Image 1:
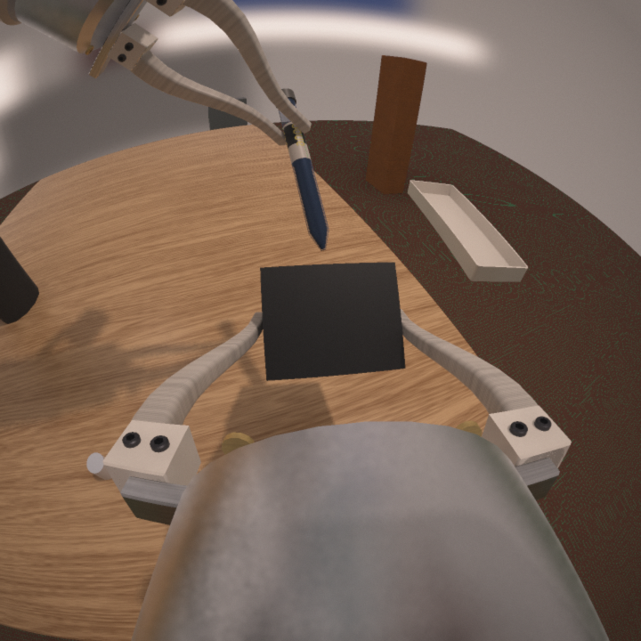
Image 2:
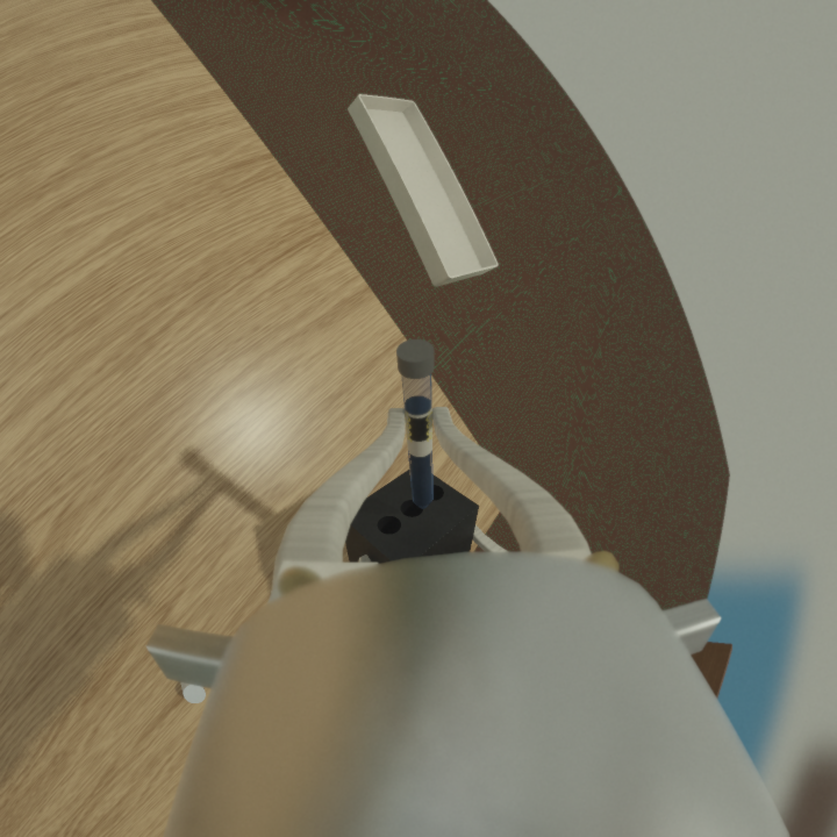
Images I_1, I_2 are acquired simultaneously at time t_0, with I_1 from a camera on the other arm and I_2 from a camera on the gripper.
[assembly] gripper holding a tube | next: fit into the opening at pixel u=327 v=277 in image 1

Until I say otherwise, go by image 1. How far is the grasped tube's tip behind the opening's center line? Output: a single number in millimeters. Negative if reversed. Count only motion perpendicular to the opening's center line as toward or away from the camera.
-10.7
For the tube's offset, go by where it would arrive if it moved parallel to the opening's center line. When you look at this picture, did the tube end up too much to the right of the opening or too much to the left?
left
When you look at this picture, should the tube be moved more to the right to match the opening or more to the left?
right
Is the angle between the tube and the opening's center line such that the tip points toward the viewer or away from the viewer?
Away
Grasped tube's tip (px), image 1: (323, 250)
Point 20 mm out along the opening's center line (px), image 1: (324, 241)
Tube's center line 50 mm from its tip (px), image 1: (301, 163)
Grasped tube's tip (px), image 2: (423, 507)
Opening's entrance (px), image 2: (411, 508)
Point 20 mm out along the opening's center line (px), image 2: (412, 483)
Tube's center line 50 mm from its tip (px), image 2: (420, 447)
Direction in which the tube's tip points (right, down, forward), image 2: [0.03, 0.68, 0.73]
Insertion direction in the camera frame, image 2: [-0.02, 0.80, 0.60]
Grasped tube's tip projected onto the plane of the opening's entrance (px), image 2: (422, 520)
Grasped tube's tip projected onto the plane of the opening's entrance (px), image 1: (325, 272)
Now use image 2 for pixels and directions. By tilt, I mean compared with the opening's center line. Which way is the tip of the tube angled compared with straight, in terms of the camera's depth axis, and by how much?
Away from the camera, 10°
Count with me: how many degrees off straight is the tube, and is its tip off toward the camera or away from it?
10 degrees, away from the camera.
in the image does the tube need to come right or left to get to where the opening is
left
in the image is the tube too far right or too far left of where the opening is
too far right
